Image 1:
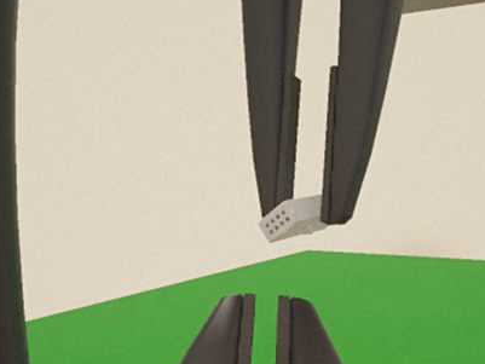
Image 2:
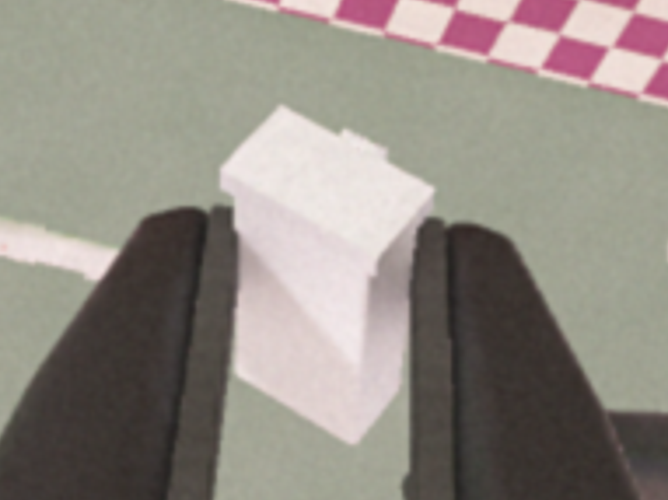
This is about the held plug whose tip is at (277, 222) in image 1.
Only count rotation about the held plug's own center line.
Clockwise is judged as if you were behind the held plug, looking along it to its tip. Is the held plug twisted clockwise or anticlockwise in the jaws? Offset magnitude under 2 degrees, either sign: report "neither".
clockwise
